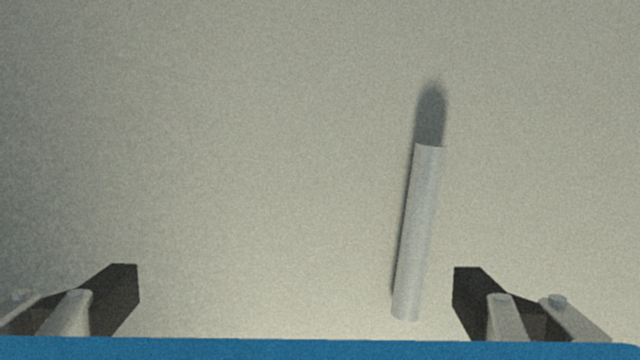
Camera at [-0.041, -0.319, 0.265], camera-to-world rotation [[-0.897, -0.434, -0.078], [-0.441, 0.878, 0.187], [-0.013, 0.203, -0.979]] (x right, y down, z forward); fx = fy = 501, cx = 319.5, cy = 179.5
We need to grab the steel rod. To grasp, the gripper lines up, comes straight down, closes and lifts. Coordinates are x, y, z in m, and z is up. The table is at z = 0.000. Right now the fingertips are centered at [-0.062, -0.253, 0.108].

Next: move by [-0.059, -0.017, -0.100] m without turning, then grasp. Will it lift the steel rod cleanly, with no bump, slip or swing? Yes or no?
Yes

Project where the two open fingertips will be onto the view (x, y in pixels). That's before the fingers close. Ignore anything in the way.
[321, 226] and [519, 228]
